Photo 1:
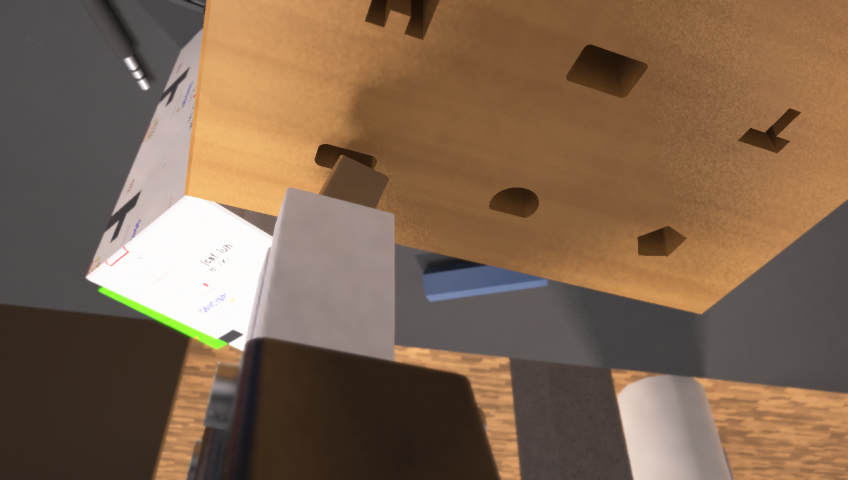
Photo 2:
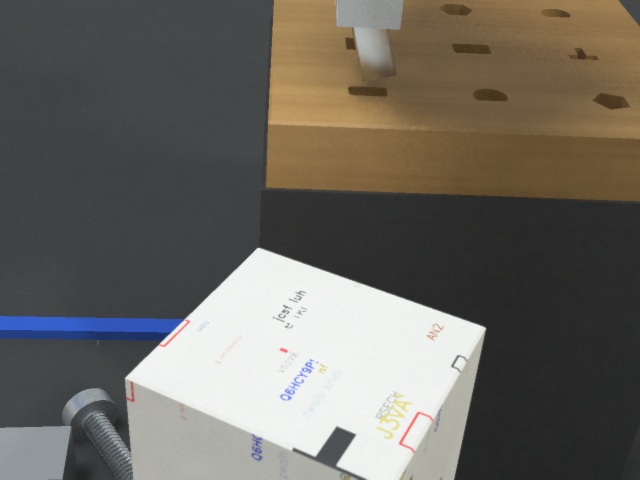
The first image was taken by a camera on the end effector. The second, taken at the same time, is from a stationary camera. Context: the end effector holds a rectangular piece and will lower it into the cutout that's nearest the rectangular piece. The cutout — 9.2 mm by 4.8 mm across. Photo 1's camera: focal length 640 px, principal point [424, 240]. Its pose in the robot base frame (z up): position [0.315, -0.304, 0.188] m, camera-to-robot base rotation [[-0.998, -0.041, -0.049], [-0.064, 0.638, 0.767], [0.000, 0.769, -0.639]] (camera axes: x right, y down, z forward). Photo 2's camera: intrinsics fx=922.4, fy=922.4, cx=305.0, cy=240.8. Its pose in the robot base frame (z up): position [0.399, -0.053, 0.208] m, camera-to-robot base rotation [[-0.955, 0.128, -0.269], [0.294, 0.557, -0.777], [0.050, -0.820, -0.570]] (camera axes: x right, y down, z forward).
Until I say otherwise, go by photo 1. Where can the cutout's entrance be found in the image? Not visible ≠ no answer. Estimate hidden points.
[345, 160]
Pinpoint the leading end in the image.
[361, 173]
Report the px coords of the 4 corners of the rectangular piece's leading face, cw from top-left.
[340, 153], [390, 177], [382, 193], [333, 170]
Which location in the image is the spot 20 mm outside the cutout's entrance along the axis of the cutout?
[334, 263]
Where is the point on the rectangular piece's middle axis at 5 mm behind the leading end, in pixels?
[350, 195]
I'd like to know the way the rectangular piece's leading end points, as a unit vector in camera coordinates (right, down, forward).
[0.25, -0.69, 0.68]
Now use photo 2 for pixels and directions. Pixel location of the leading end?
[378, 75]
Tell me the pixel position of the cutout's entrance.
[368, 91]
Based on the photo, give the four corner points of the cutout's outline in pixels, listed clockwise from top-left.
[347, 86], [386, 87], [388, 96], [348, 95]
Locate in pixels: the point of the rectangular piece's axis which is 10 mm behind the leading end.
[371, 35]
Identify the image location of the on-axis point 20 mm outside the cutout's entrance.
[376, 8]
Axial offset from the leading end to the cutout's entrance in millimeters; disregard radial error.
3.4 mm
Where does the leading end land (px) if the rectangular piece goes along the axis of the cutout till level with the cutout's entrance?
[377, 88]
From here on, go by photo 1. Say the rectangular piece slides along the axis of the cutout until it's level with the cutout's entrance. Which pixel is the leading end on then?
[363, 157]
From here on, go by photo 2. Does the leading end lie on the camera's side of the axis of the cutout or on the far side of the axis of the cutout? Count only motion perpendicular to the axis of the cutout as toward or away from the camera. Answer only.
Far side
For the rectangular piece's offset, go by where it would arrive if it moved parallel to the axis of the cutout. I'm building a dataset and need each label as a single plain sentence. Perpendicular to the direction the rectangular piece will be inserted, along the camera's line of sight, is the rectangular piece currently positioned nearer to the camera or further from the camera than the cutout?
It is positioned further from the camera.
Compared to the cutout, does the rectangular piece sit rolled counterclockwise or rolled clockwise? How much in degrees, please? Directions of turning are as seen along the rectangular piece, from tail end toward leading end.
1° clockwise
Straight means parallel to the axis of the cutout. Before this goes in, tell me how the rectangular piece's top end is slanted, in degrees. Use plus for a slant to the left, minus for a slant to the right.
+15°
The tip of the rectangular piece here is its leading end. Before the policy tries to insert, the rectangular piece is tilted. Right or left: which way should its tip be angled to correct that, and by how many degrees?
Left, 15 degrees
